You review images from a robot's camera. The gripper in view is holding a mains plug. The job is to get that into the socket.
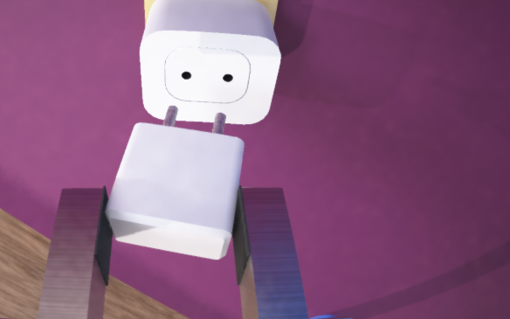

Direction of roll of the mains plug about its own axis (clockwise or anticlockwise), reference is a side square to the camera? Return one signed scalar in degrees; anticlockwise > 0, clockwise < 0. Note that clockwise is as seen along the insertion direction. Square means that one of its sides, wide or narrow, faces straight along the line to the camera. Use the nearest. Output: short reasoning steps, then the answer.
Across its tip, its midline runs from (168, 107) to (226, 116)
Square to the camera, that would run from (168, 104) to (225, 118)
So it's rolled about 7° anticlockwise
Answer: 7

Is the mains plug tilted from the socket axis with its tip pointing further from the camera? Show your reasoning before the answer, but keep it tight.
If it were straight, the mains plug would be seen about 41° from end-on
It's seen about 46° from end-on
Its rear end leans 46 - 41 = 5° further from the camera, so its tip points nearer to the camera
Answer: No

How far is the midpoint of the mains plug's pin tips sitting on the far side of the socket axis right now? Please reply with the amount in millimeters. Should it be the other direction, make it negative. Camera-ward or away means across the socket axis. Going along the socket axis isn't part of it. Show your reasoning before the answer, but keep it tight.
Tip at (197, 111), socket at (207, 76)
Gap along the axis ≈ 29.4 mm
Pushed straight in, it lands at (198, 69)
Its miss has a component of 6.6 px nearer to the camera
Scale that way ≈ 1.77 px/mm
Offset = 6.6 / 1.77 = 3.7 mm
Answer: -3.7

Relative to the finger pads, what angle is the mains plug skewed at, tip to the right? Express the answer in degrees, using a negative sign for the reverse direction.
12

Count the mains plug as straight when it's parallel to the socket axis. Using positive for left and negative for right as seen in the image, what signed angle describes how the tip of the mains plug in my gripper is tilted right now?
-8°

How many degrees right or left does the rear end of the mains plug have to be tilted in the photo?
8° right.
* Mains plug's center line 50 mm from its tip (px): (170, 222)
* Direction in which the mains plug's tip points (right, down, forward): [0.20, -0.86, 0.48]
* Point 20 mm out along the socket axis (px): (207, 104)
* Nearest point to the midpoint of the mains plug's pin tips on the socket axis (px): (206, 118)
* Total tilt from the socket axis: 10°
